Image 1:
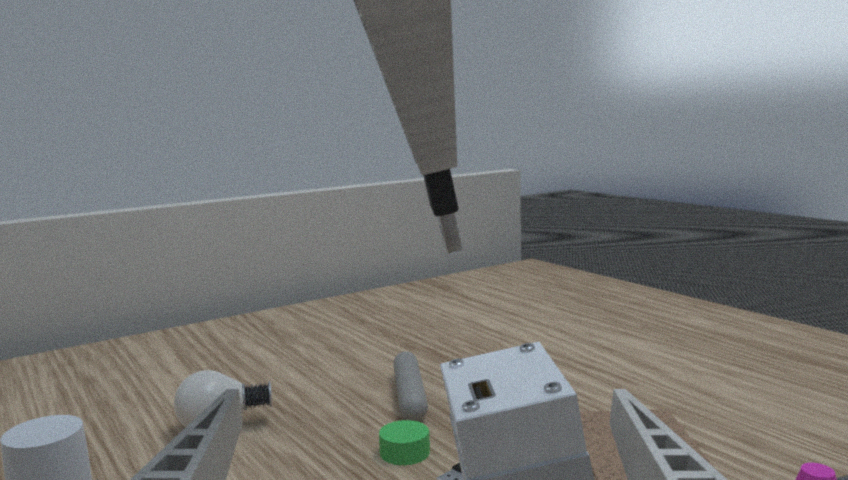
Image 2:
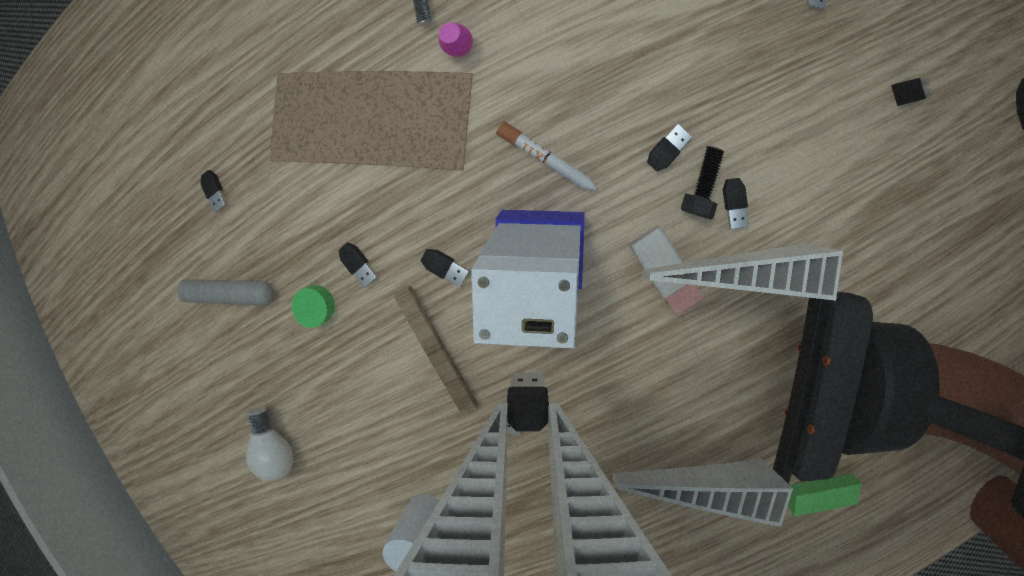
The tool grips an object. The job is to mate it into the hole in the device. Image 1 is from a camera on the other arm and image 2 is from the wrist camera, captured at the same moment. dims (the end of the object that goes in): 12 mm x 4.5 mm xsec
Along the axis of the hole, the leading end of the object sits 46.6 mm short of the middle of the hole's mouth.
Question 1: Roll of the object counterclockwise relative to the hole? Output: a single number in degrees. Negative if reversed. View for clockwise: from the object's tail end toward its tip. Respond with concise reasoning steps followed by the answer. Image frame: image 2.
Across its tip, its midline runs from [511, 377] to [543, 377]
Matched to the hole, that would run from [511, 377] to [543, 377]
So it's rolled about 0°
Answer: 0
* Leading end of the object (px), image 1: [452, 246]
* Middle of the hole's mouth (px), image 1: [481, 389]
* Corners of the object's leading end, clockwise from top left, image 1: [442, 242], [457, 238], [463, 250], [448, 254]
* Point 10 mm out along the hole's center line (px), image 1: [475, 360]
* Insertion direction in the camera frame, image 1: [0.21, 0.96, 0.20]
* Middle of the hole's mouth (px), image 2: [537, 326]
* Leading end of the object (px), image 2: [527, 377]
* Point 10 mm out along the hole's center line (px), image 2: [535, 335]
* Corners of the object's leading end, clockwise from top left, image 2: [510, 372], [543, 372], [543, 382], [511, 382]
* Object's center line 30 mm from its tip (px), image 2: [528, 424]
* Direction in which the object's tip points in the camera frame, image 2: [0.00, -0.38, 0.93]
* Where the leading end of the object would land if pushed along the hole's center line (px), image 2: [537, 325]
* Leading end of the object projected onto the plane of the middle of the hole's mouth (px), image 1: [482, 389]
